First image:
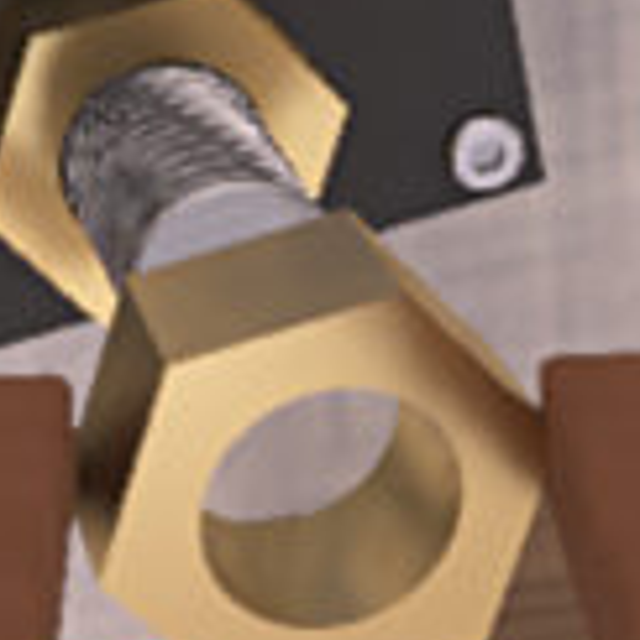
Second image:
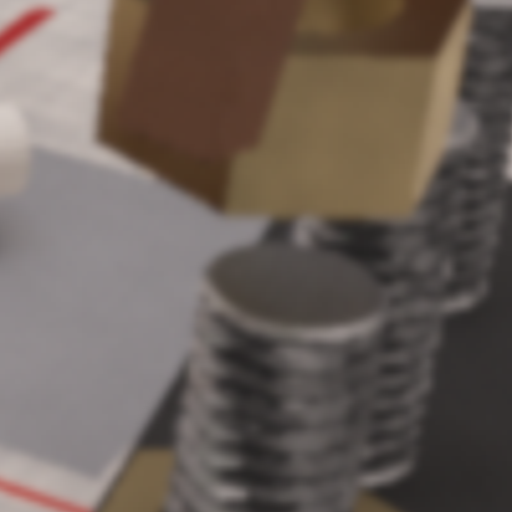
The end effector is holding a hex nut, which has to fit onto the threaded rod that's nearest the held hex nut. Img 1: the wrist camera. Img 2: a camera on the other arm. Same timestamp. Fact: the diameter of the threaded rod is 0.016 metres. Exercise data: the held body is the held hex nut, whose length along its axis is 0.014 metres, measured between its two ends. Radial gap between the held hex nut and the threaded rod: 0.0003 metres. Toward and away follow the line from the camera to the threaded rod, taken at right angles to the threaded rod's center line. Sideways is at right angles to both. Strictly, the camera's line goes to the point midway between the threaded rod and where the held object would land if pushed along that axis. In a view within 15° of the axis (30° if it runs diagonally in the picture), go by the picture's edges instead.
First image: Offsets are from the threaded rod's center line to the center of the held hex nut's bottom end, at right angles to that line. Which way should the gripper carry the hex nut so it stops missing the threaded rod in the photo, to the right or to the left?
It should carry it to the right.

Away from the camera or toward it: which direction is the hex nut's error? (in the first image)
Away from the camera.

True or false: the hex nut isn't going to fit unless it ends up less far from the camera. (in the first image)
True

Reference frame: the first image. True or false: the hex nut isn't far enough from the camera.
False
